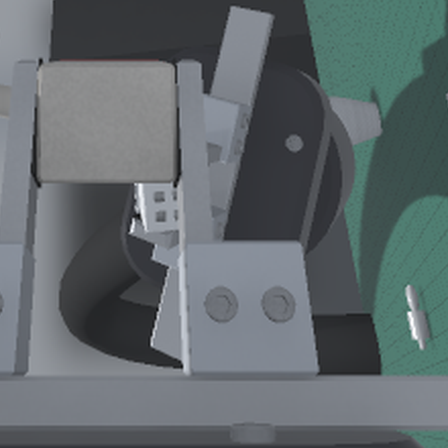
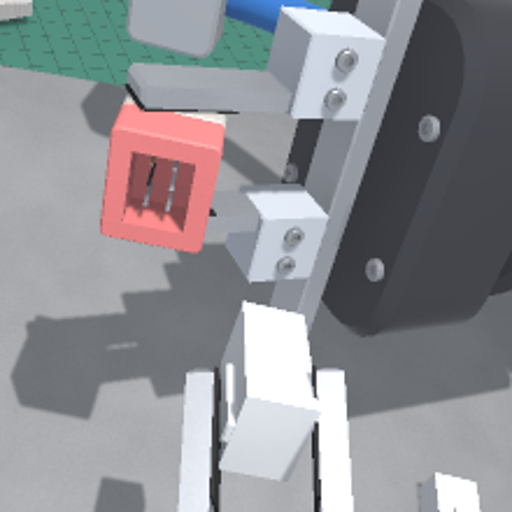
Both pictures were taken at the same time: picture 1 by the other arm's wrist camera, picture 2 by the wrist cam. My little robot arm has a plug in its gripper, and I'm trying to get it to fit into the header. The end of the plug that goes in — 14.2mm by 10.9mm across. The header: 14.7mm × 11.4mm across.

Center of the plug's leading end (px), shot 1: [175, 205]
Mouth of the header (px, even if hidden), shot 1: [109, 109]
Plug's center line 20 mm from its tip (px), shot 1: [166, 190]
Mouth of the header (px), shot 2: [158, 194]
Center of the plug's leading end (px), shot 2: [261, 338]
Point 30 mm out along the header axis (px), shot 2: [132, 290]
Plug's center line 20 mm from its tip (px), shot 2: [266, 419]
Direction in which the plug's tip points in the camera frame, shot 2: [-0.04, -0.56, 0.83]
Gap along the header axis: 17.6 mm
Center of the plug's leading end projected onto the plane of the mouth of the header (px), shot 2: [262, 281]
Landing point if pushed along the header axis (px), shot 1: [182, 226]

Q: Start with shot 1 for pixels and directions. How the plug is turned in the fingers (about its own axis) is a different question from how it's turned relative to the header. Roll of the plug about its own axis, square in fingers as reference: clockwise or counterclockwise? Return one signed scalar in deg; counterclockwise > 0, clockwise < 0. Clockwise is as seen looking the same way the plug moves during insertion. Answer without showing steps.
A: -19

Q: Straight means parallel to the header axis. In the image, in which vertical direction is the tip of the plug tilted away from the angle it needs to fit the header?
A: Up

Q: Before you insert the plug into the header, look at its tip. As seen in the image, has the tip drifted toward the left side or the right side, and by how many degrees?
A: The right side, 2 degrees

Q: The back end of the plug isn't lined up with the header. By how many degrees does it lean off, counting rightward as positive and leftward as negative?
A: -2°

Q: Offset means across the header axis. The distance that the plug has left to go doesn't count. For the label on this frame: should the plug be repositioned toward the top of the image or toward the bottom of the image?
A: Top

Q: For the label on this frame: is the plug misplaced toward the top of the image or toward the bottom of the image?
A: Bottom

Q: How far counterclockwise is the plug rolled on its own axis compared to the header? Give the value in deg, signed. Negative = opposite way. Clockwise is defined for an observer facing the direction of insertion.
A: -5
